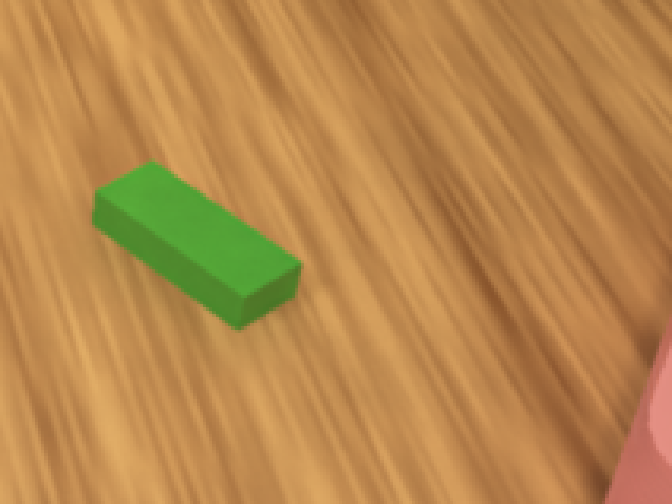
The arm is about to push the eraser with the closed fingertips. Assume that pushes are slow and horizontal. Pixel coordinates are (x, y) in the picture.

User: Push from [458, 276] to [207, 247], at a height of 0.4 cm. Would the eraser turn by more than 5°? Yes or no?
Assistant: Yes
